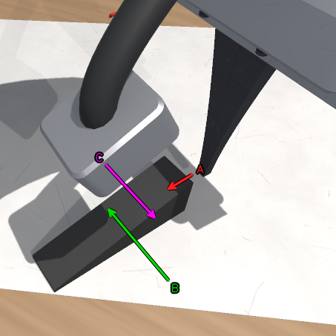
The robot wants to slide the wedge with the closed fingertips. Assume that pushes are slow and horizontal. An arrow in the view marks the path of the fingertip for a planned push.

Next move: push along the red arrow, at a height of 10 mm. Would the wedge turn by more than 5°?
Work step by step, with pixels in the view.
The push goes from (191, 174) to (169, 188).
In the view, it goes mostly left.
The center of mass is at (129, 214).
The push's line passes through the center of mass.
Pushing left, through the center of mass, slides it with almost no turn.
Answer: No
